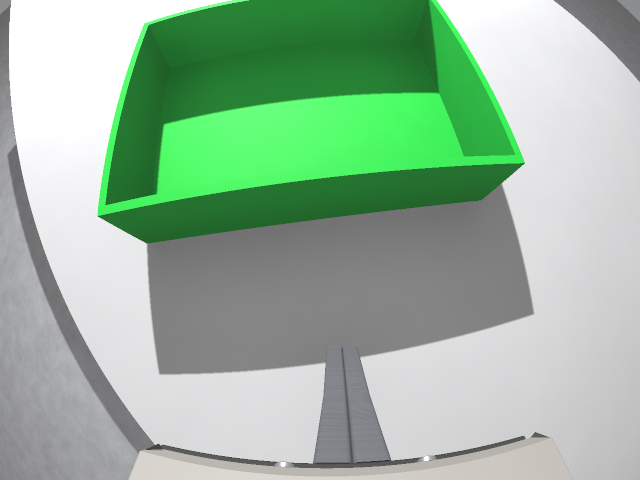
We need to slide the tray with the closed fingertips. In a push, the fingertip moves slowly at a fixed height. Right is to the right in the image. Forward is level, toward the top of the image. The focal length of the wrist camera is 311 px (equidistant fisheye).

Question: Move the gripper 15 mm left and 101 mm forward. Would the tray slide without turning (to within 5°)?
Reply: Yes.

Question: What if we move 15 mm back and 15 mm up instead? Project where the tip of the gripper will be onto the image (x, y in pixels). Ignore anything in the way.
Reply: [344, 398]
